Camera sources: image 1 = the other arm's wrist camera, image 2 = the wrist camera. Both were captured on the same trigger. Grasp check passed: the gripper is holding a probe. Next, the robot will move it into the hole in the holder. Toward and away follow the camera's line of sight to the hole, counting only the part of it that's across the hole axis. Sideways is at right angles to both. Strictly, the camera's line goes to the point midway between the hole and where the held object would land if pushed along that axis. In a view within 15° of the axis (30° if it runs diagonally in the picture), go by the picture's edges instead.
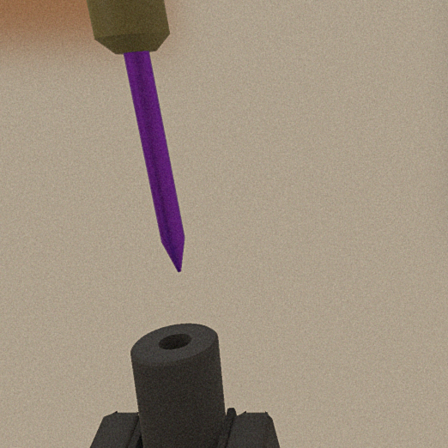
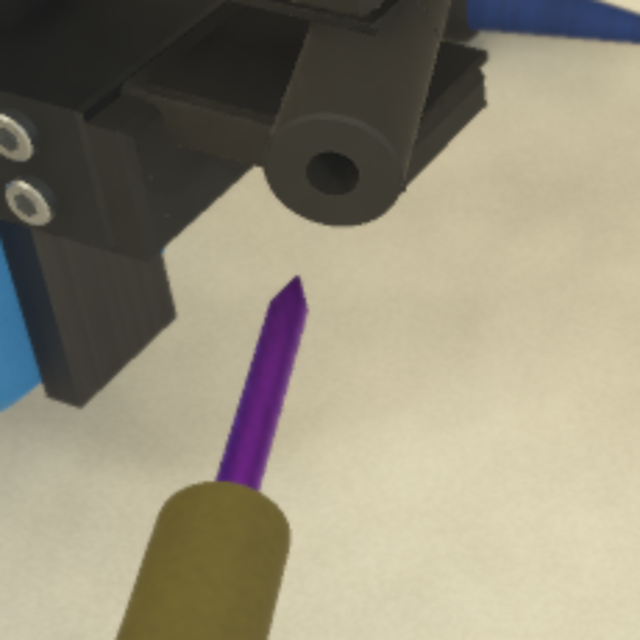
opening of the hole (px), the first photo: (175, 341)
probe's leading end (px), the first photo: (179, 271)
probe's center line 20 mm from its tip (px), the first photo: (151, 129)
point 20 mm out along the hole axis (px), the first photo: (159, 211)
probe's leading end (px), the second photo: (297, 277)
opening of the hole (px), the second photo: (332, 173)
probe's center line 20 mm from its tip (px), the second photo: (254, 425)
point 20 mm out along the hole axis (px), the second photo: (285, 323)
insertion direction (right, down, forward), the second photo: [0.01, -0.59, 0.81]
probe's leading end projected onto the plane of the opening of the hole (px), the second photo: (323, 194)
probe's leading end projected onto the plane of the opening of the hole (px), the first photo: (187, 345)
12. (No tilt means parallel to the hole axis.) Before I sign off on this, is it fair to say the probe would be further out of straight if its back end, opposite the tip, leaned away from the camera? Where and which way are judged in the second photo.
No
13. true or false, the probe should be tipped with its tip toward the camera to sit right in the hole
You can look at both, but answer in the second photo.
true
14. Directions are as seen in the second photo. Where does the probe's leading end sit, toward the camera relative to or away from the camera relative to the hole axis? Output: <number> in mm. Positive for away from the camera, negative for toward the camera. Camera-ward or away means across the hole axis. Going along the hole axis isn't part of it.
2
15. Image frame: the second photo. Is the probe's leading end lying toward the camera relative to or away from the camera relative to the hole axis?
away
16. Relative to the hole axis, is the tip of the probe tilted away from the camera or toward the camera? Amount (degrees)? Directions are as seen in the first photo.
toward, 5 degrees
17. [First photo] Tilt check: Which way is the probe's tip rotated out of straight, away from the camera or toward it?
The tip is rotated 5° toward the camera.
